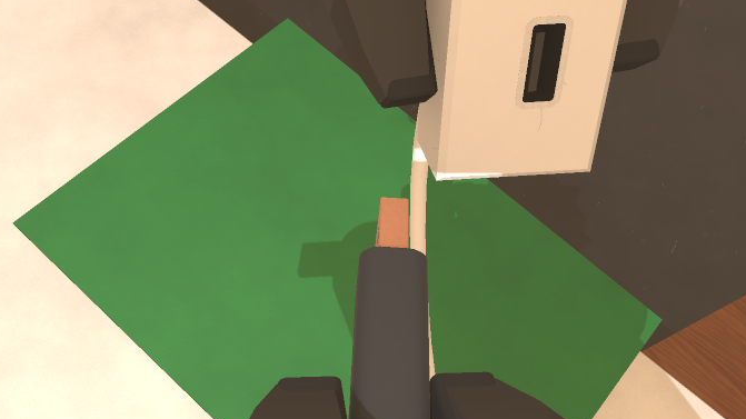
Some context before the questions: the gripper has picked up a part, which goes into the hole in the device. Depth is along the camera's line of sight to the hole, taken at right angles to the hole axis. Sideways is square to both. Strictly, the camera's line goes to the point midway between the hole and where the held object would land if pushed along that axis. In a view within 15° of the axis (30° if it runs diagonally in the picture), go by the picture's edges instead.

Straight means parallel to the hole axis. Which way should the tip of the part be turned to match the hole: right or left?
Left
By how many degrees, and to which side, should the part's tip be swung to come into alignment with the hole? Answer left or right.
16 degrees, left
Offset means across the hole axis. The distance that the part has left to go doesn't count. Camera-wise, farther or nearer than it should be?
Farther
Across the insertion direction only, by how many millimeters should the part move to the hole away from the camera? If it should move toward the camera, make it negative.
-7.3 mm
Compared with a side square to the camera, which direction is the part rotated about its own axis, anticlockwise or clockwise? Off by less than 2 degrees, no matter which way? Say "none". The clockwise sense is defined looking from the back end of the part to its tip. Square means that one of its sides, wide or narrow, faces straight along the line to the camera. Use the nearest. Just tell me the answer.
clockwise
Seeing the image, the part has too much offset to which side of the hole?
The left
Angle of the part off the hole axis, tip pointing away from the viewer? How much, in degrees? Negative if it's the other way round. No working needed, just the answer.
-9
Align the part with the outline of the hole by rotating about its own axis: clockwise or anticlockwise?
anticlockwise
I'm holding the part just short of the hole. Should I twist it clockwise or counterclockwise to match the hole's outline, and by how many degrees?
Counterclockwise, 2 degrees.
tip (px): [391, 222]
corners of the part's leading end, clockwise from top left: [380, 196], [408, 197], [401, 246], [375, 244]
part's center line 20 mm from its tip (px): [389, 317]
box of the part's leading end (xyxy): [375, 196, 408, 246]
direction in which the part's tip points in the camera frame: [0.12, -0.77, 0.62]
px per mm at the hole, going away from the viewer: 5.6
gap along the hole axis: 6.9 mm
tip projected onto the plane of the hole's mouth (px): [384, 202]
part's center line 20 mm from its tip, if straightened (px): [413, 290]
